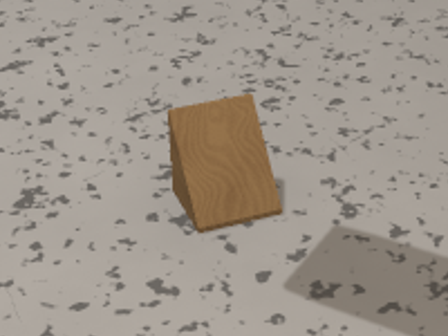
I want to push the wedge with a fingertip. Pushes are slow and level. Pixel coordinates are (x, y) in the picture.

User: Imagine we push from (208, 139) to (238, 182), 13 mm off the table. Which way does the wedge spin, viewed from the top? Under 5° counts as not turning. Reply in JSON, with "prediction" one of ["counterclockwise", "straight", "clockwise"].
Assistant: {"prediction": "clockwise"}
